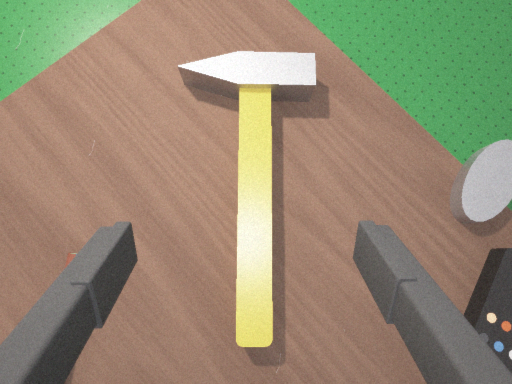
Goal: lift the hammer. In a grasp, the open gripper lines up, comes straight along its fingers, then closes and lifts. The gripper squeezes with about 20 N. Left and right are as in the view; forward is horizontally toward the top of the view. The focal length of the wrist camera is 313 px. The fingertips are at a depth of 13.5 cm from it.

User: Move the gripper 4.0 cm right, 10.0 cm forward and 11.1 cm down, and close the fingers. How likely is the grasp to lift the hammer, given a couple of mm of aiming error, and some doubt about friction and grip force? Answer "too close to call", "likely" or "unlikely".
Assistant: too close to call

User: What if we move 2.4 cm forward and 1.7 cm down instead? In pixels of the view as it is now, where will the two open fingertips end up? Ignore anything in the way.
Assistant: (150, 194) and (340, 193)

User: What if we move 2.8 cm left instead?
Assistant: (68, 242) and (291, 241)

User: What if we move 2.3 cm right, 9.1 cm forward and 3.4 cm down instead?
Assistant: (206, 88) and (364, 90)

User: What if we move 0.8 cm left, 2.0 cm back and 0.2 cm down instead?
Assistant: (113, 289) and (337, 286)
